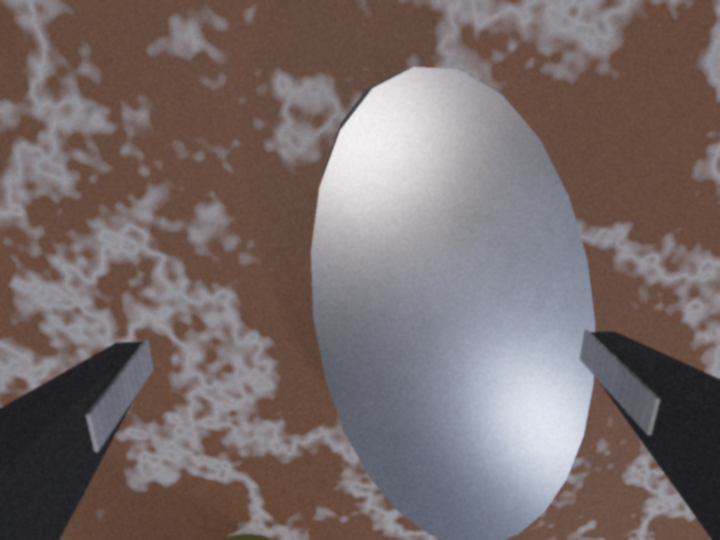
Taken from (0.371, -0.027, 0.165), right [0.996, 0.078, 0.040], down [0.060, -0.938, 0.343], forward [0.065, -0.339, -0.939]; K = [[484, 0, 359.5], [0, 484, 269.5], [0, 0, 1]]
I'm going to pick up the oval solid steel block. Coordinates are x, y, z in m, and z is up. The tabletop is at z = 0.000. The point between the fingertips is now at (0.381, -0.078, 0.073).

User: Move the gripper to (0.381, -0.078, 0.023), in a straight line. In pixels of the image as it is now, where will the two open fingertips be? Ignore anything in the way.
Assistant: (210, 272) and (507, 267)

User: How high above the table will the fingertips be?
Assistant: 0.023 m

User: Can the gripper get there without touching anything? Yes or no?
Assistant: No

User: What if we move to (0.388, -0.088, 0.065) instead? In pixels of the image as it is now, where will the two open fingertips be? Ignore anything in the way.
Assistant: (195, 375) and (585, 365)

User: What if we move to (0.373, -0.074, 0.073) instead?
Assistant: (114, 332) and (554, 323)

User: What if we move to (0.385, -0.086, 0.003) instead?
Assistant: (237, 273) and (497, 268)
